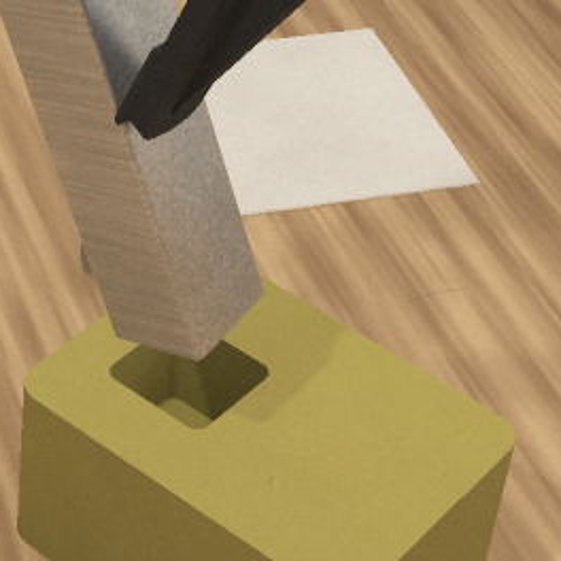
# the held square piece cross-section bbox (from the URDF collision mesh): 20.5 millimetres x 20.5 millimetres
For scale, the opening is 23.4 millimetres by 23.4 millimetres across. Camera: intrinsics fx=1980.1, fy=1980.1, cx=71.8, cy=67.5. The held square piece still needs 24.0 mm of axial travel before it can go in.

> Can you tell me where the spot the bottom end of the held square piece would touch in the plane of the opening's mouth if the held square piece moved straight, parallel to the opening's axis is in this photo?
(180, 413)
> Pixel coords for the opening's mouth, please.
(189, 371)
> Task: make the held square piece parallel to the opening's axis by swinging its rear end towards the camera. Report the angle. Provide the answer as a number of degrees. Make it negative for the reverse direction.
+3.0
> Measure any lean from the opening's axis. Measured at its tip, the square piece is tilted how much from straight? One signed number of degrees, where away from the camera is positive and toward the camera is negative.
-3.0°
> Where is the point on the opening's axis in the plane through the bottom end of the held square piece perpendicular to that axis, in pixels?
(200, 276)
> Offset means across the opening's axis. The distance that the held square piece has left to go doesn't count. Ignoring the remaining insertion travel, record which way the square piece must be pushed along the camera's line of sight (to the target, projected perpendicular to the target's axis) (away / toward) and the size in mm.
Away, 12 mm
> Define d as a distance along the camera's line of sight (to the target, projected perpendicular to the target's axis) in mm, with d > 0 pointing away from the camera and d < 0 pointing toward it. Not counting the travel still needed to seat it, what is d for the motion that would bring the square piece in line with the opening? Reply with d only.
12
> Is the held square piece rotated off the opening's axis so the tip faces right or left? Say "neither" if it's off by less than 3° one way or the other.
right
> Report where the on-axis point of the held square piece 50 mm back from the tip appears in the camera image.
(113, 85)
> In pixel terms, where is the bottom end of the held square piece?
(190, 316)
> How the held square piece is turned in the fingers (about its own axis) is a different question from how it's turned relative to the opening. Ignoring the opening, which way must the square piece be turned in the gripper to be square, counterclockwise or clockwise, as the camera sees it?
It must be turned clockwise in the gripper.
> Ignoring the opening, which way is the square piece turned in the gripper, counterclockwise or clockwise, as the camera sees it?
It's turned counterclockwise in the gripper.
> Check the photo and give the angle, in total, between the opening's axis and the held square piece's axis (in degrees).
20.3°
